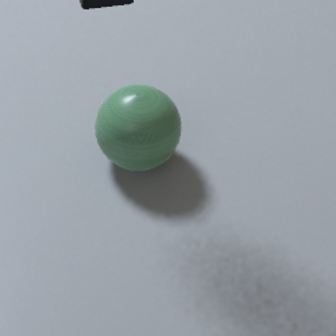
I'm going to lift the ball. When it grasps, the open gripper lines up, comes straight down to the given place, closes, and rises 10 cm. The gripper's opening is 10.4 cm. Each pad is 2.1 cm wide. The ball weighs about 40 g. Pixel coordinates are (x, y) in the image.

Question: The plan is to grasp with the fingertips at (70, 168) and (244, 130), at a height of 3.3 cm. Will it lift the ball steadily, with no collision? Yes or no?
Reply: No
